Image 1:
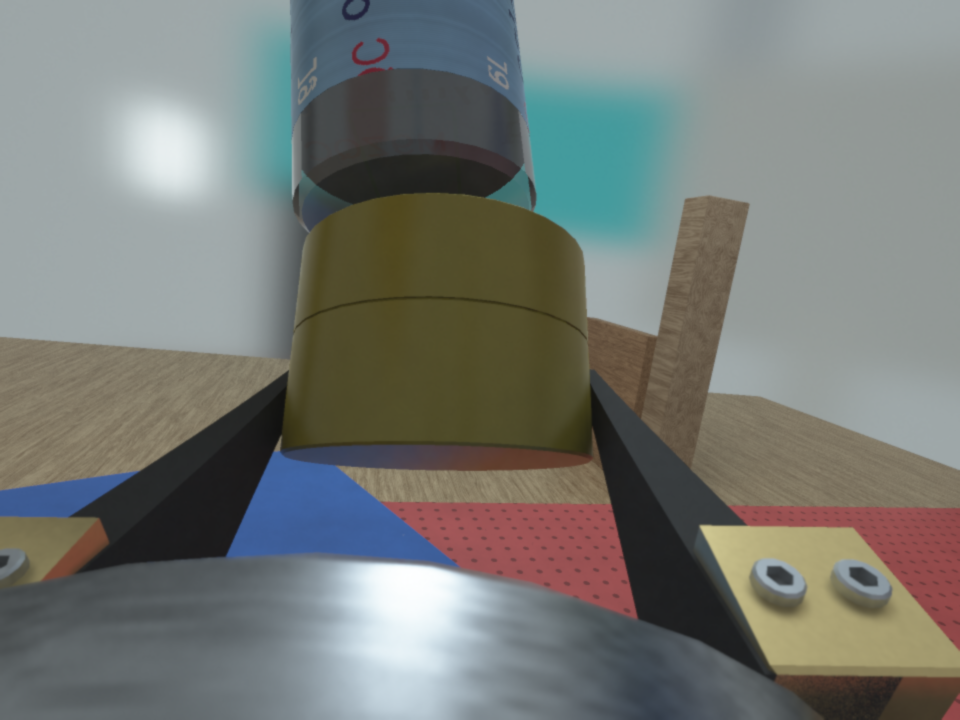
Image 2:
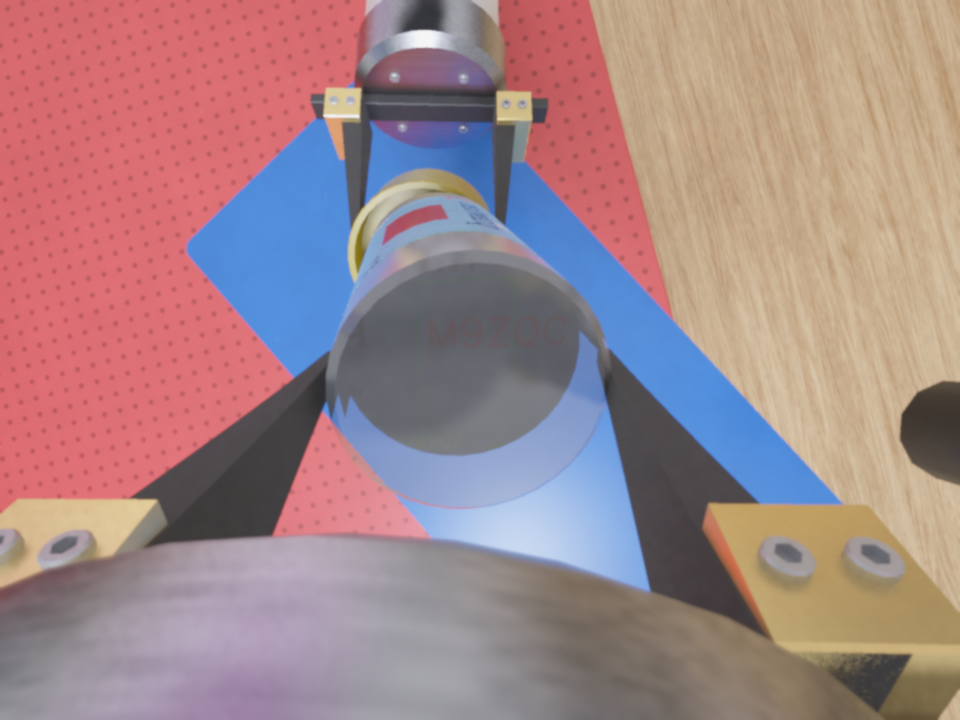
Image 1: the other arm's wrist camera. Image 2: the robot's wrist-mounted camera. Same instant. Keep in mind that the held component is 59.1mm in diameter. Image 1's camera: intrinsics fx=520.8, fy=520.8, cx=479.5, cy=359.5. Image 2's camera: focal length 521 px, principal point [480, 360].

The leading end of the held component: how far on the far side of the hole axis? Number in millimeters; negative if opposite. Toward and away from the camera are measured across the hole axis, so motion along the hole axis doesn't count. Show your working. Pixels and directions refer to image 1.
Image 1: leading end at [418, 220], hole at [445, 270]
Image 2: leading end at [439, 266], hole at [424, 260]
Let g be the gap along the axis, d the offset away from image 1's camera, and s the offset to the right in image 1
s ≈ -7.2 mm
In image 1 it looks 11.8 mm out along the axis: 0.9 g - 0.43 d - 0.01 s = 11.8
In image 2 it looks 0.9 mm out along the axis: 0.27 g + 0.9 d + 0.34 s = 0.9
Solving: g = 13.0 mm, d = -0.2 mm
=> -0.2
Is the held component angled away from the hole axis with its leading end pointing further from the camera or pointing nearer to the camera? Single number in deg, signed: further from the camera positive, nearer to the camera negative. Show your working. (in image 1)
Leading end at [418, 220]
50 mm back along its center line: [407, 50]
If it were straight, that would be at [426, 58]
The difference has a component of 7.1 px nearer to the camera
At about 3.05 px/mm, that's 7.1 / 3.05 = 2.3 mm
Its rear end leans asin(2.3 / 50) = 3° that way, so its leading end points further from the camera
=> 3
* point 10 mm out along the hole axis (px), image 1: [447, 233]
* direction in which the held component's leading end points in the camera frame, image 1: [0.09, 0.97, -0.21]
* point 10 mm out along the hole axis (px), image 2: [422, 266]
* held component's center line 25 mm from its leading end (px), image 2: [443, 281]
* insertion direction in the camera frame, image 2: [-0.03, -0.44, 0.90]
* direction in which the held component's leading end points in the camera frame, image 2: [-0.13, -0.39, 0.91]
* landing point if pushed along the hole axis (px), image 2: [440, 258]
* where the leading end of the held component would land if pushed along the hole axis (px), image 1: [416, 268]
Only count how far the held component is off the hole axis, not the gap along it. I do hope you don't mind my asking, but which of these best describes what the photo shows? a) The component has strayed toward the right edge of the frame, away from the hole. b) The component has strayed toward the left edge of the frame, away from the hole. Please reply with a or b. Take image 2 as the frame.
a
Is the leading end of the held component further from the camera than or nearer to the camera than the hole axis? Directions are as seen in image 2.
nearer
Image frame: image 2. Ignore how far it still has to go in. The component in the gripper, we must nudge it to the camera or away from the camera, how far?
Away from the camera, 2.3 mm.
